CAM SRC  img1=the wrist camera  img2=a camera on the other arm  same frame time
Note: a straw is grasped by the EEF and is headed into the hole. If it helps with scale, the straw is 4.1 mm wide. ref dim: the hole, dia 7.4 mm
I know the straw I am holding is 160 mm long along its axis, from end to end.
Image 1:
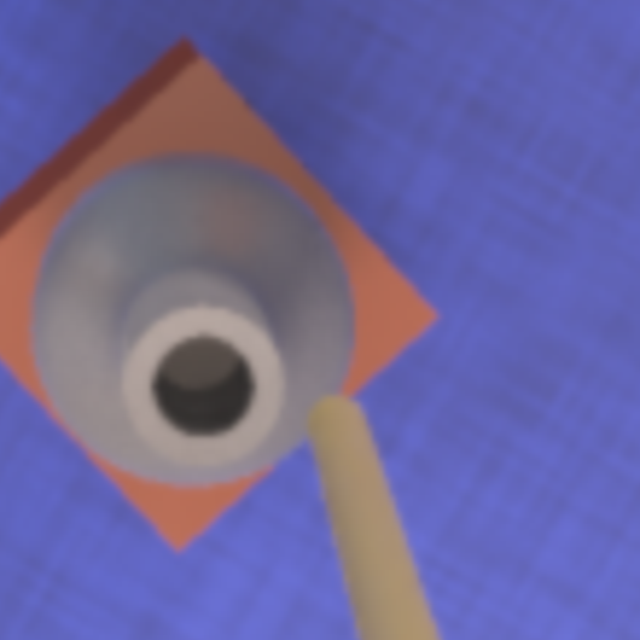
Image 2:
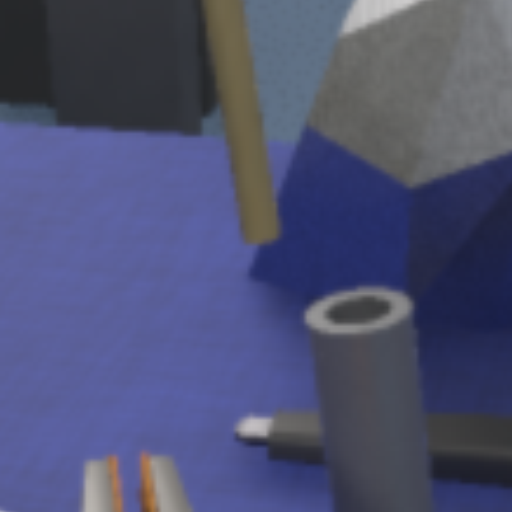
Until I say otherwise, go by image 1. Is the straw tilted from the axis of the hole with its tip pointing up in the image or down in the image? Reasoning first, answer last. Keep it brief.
Tip at x=336, y=424
50 mm back along its center line: x=379, y=571
If it were straight, that would be at x=380, y=533
The difference has a component of 37.9 px down in the image
At about 17.15 px/mm, that's 37.9 / 17.15 = 2.2 mm
Its tail end leans asin(2.2 / 50) = 3° that way, so its tip points up in the image
Answer: up
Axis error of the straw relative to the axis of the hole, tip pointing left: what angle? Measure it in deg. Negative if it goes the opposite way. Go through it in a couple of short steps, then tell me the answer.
Tip at x=336, y=424
50 mm back along its center line: x=379, y=571
If it were straight, that would be at x=380, y=533
The difference has a component of 1.6 px left
At about 17.31 px/mm, that's 1.6 / 17.31 = 0.1 mm
Its tail end leans asin(0.1 / 50) = 0° that way
Answer: 0
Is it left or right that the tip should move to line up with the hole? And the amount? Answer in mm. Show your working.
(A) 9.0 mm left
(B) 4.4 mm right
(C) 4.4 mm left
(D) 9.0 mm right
Tip at x=336, y=424, hole at x=203, y=386
Gap along the axis ≈ 10.1 mm
Pushed straight in, it lands at x=329, y=406
Its miss has a component of 125.6 px right
Scale that way ≈ 13.88 px/mm
Offset = 125.6 / 13.88 = 9.0 mm
Answer: A
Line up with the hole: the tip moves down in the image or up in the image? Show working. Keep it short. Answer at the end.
Tip at x=336, y=424, hole at x=203, y=386
Gap along the axis ≈ 10.1 mm
Pushed straight in, it lands at x=329, y=406
Its miss has a component of 21.1 px down in the image
Scale that way ≈ 13.79 px/mm
Offset = 21.1 / 13.79 = 1.5 mm
Answer: up
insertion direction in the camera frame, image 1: [-0.06, -0.10, 0.99]
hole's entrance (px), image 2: x=358, y=310
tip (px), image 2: x=261, y=237
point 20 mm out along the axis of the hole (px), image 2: x=334, y=134
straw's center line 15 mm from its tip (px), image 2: x=239, y=100
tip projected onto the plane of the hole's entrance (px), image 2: x=274, y=324
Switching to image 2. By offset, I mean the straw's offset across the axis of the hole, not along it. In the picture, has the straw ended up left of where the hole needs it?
Yes
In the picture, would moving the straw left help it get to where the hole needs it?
No
